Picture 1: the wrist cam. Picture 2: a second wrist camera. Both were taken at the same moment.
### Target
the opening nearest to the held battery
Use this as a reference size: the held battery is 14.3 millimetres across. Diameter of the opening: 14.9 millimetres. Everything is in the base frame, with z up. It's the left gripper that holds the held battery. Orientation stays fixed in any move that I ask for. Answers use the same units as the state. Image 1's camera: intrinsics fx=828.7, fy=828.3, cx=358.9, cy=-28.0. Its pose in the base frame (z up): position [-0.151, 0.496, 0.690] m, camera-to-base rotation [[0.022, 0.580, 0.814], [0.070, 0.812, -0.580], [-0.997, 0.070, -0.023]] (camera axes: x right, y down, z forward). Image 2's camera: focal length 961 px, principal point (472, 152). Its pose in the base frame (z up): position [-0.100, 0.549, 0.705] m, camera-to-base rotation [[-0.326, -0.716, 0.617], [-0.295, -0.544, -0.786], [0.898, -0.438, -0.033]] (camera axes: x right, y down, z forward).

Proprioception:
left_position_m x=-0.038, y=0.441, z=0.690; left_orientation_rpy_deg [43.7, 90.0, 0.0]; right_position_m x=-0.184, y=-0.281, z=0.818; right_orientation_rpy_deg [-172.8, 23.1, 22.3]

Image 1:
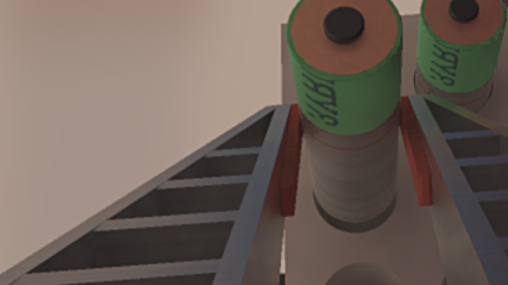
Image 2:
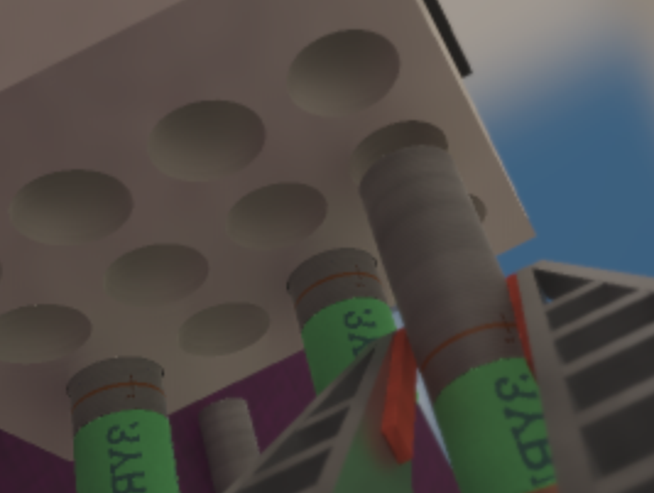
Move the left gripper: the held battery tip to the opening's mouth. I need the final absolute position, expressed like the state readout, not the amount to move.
x=-0.034, y=0.441, z=0.690
